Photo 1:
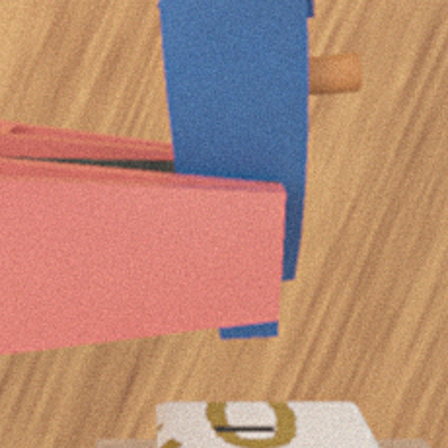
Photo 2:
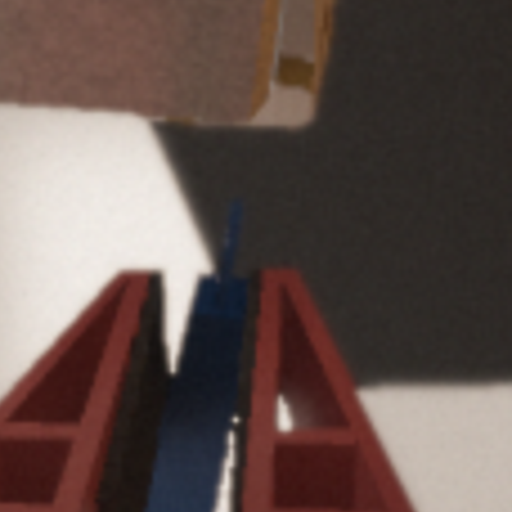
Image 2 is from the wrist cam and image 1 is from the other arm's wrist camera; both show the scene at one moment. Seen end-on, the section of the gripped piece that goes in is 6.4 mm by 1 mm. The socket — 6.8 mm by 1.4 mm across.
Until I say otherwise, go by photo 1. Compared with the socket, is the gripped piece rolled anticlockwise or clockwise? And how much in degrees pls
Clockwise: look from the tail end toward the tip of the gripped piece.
Clockwise, 4°
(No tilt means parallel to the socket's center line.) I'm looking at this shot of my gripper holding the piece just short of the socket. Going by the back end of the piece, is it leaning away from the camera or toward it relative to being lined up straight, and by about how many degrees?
Toward the camera, 11°
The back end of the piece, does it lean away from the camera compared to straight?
No
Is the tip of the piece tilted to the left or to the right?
The tip is tilted to the right.
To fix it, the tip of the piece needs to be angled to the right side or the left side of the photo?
It needs to be angled to the left side.
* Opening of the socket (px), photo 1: (244, 429)
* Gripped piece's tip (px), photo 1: (248, 336)
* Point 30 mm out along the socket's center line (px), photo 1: (255, 168)
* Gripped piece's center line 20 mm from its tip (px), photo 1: (239, 167)
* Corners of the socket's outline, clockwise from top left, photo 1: (213, 426), (273, 426), (275, 432), (215, 432)
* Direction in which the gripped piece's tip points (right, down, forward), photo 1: [0.11, 0.90, 0.42]
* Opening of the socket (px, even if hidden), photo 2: (235, 87)
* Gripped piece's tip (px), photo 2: (237, 210)
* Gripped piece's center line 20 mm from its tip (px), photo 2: (199, 406)
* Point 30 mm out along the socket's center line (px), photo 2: (238, 388)
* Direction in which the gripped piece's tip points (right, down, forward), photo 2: [0.19, -0.90, -0.39]
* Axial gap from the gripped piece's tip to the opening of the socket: 11.3 mm
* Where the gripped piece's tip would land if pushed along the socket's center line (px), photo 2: (236, 87)
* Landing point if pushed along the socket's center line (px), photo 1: (244, 429)
